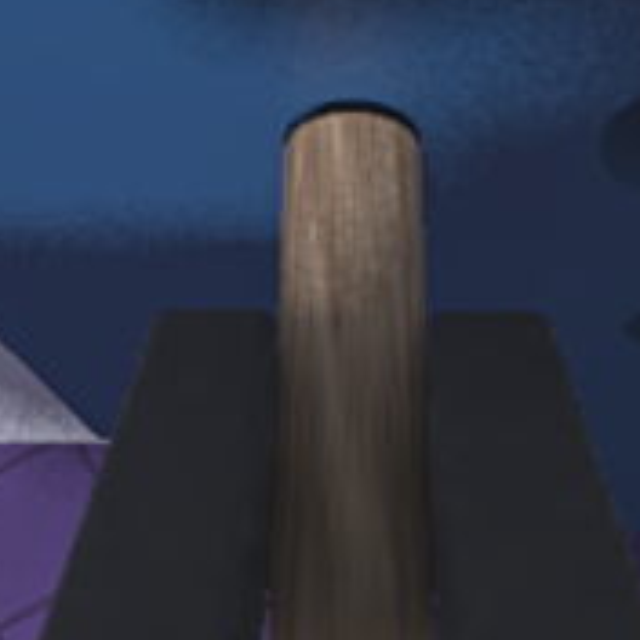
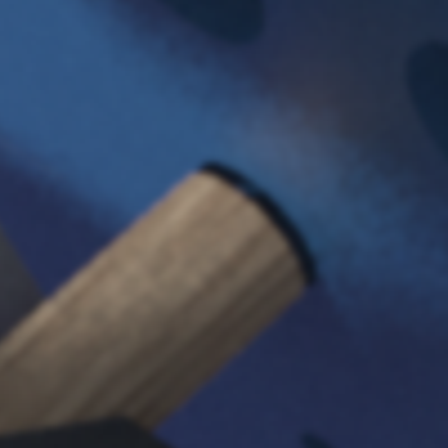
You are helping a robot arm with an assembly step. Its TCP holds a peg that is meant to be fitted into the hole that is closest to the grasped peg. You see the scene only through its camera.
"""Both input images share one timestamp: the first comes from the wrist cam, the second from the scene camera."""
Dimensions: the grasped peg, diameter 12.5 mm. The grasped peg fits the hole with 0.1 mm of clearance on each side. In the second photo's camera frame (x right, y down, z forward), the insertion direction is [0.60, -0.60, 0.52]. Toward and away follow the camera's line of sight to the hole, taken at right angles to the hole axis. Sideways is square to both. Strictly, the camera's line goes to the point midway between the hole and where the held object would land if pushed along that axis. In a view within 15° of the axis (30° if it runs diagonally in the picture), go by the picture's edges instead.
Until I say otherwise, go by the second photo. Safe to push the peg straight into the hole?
Yes. It's lined up and straight, so slide it straight in.
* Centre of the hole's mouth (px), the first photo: (352, 141)
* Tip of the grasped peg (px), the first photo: (352, 154)
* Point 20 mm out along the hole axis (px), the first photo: (351, 334)
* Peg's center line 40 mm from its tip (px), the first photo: (350, 587)
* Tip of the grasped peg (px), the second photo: (243, 237)
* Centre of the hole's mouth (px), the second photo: (257, 224)
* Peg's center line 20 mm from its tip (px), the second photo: (52, 410)
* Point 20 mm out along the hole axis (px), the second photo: (66, 397)
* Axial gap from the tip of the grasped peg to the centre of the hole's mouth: 1.5 mm
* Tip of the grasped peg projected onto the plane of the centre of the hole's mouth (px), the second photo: (257, 225)
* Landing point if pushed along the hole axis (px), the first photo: (352, 141)
